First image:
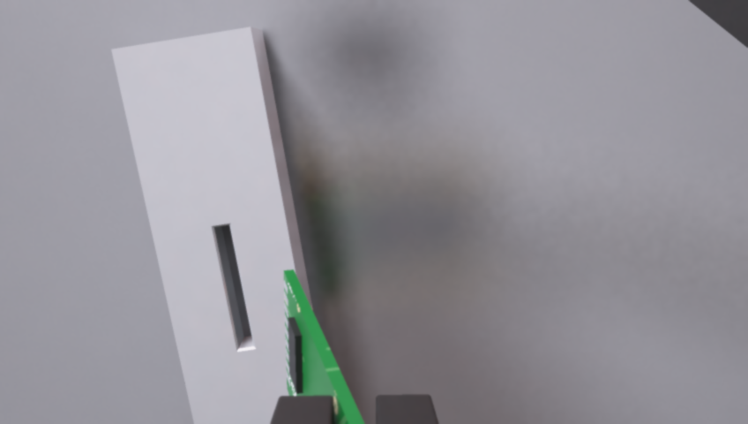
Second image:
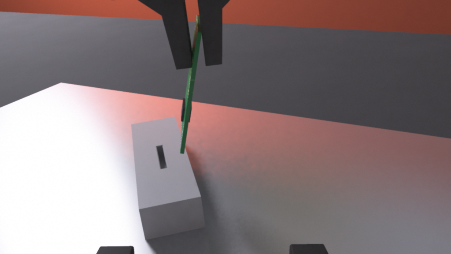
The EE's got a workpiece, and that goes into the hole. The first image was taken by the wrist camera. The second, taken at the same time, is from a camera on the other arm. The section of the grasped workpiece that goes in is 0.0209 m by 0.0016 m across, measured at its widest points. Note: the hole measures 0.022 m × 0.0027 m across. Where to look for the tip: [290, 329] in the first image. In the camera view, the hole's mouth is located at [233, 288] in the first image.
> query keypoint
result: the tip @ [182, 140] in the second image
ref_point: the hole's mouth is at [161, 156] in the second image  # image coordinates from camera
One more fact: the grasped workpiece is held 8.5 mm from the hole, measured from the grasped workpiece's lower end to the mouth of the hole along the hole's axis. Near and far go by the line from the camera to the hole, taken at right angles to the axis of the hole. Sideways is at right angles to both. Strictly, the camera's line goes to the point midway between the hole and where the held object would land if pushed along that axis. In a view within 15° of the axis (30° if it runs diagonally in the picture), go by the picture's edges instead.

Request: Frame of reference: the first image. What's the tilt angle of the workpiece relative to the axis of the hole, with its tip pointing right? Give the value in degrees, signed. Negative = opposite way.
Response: -16
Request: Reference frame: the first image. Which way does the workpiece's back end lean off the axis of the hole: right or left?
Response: right
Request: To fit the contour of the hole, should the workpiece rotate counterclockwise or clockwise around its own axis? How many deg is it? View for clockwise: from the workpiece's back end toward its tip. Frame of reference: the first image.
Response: counterclockwise, 9 degrees
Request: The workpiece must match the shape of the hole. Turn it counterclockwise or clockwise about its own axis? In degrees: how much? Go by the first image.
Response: counterclockwise, 9 degrees
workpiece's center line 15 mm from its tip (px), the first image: [307, 375]
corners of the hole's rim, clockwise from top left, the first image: [213, 227], [229, 225], [253, 347], [238, 349]
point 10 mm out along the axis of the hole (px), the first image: [222, 307]
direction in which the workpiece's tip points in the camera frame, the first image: [-0.27, -0.29, 0.92]
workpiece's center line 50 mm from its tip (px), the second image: [198, 24]
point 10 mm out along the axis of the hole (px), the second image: [157, 135]
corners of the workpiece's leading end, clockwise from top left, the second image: [180, 127], [184, 128], [184, 154], [180, 153]
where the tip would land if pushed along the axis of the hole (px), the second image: [185, 158]
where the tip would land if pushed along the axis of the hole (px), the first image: [294, 312]
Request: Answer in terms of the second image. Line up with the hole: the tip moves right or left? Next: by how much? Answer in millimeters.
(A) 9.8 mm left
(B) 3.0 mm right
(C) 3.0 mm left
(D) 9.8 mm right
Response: A
